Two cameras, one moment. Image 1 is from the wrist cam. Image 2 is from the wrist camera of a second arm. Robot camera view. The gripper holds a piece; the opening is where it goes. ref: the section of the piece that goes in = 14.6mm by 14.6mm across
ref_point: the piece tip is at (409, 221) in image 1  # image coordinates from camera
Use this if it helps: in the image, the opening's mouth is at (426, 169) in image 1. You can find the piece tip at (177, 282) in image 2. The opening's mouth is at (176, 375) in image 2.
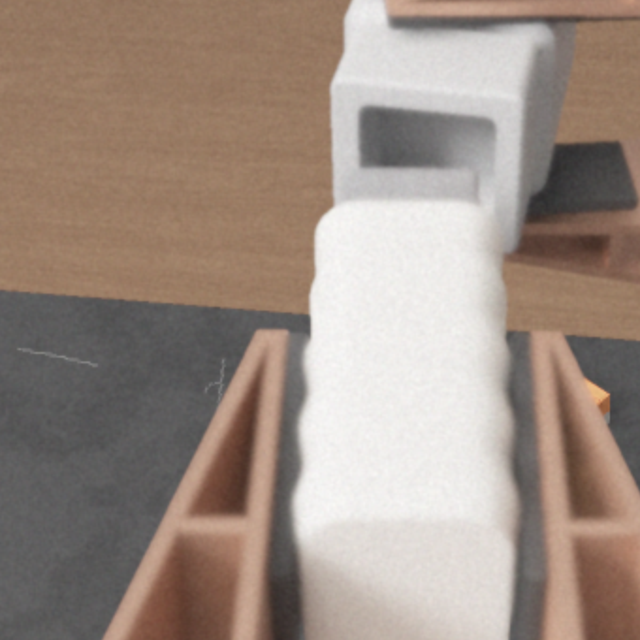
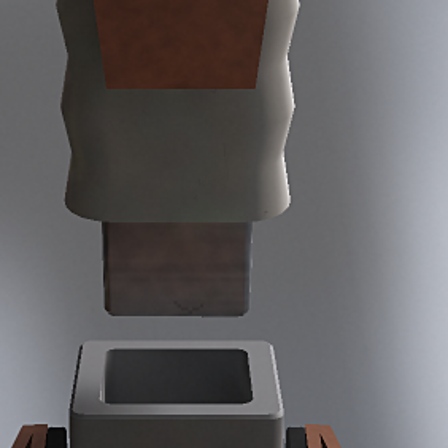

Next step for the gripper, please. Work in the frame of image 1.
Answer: Swing the piece's tail end 10° to the left and 3° away from the viewer, pivoting on its tip. Then guide it straight in.
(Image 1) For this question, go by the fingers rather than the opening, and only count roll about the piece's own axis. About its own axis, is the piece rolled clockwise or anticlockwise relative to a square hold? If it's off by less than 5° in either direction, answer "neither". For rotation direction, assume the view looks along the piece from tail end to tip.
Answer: neither
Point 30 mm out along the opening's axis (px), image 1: (373, 335)
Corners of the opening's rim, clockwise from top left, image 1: (357, 102), (497, 117), (492, 233), (359, 217)
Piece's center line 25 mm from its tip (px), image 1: (408, 371)
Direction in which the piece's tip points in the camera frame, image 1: [0.01, -0.64, 0.77]
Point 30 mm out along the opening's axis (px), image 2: (176, 92)
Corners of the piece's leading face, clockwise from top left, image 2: (112, 251), (241, 251), (246, 316), (107, 316)
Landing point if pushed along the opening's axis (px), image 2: (177, 375)
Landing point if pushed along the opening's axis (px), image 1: (426, 168)
